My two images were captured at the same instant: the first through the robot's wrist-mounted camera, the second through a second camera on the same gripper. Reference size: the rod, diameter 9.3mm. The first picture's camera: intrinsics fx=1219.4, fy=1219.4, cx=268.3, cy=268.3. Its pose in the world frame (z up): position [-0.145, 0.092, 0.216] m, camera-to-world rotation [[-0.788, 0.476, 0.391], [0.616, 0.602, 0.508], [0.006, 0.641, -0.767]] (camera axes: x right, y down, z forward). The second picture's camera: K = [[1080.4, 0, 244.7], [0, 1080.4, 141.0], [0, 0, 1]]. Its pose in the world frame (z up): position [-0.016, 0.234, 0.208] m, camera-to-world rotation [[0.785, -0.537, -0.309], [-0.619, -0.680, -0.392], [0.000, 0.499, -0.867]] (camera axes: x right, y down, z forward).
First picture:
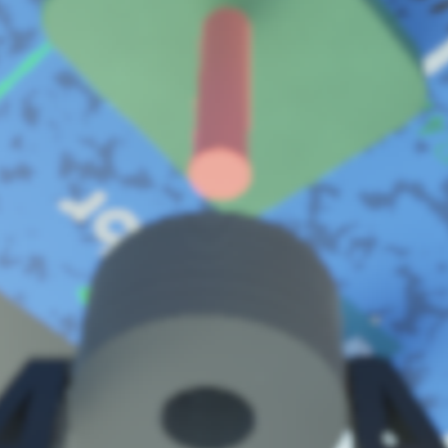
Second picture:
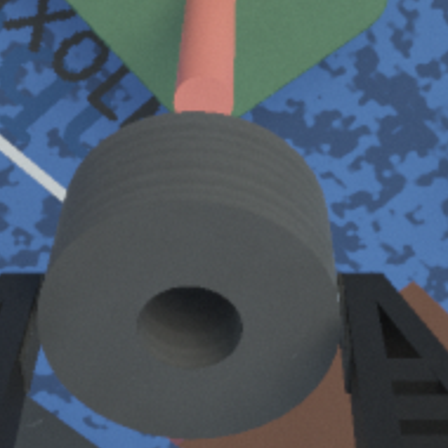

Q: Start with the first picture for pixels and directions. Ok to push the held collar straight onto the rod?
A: Yes. It's lined up and straight, so slide it straight on.
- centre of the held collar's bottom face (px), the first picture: [213, 309]
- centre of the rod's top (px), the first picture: [219, 174]
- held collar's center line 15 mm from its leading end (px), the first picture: [209, 387]
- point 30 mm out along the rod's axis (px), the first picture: [214, 299]
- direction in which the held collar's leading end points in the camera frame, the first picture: [0.00, -0.64, 0.77]
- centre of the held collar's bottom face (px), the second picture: [195, 226]
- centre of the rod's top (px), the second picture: [203, 102]
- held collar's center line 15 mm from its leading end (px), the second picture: [191, 298]
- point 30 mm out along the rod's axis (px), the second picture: [195, 208]
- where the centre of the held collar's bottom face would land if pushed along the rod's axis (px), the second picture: [203, 107]
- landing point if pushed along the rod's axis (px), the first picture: [219, 169]
